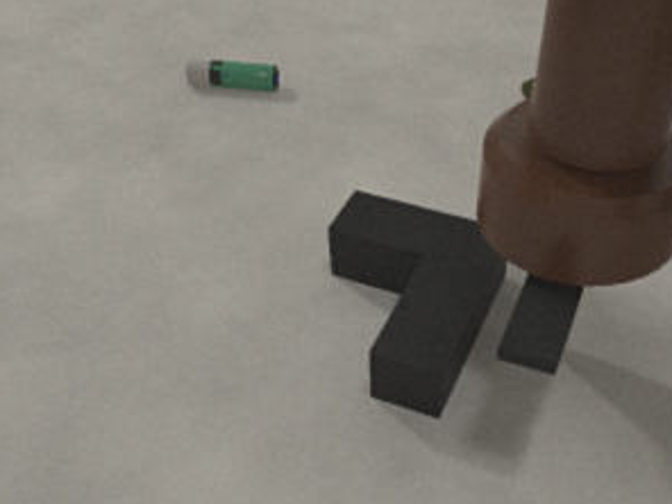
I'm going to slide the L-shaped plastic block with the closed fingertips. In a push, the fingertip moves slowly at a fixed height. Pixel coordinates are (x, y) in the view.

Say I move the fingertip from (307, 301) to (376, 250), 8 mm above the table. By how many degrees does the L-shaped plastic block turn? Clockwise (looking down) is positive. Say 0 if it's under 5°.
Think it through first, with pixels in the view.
In the view, it goes mostly right.
The center of mass is at (424, 287). Projected to the push's height, it's at (424, 295).
The push's line passes above the center of mass.
Pushing right, above the center of mass, turns it clockwise.
Answer: 24
